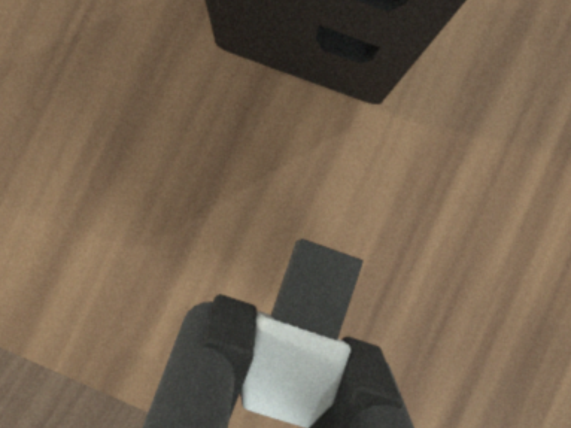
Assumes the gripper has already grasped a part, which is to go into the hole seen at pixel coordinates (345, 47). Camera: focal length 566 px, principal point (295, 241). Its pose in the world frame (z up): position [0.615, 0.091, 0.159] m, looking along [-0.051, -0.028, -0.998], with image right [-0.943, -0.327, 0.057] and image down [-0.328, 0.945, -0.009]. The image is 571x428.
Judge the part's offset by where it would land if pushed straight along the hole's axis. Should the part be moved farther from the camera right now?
Yes
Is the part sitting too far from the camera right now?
No
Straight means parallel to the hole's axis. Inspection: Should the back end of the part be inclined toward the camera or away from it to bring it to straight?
The back end should be inclined 3° away from the camera.
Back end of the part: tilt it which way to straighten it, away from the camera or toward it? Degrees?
Away from the camera, 3°
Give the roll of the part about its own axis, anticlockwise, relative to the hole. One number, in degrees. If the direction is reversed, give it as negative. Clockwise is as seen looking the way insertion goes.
-5
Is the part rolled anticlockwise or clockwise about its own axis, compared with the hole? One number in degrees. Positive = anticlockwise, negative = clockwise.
-5
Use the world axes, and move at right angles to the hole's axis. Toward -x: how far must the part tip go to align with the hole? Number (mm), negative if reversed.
-10.0
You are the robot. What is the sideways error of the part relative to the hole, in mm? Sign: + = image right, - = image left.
+10.2 mm
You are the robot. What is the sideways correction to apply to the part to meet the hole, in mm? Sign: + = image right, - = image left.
-10.2 mm
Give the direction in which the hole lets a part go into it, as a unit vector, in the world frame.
[0.00, -1.00, 0.00]
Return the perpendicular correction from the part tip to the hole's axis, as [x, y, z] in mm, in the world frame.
[10.0, 0.0, -3.7]
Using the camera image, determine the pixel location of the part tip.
(326, 249)
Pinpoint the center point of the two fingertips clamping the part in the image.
(282, 365)
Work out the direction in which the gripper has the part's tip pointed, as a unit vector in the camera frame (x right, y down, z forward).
[0.32, -0.94, 0.08]
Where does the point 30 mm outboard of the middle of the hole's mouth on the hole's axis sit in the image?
(299, 179)
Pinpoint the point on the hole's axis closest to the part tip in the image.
(280, 234)
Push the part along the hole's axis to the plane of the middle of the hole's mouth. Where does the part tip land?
(393, 57)
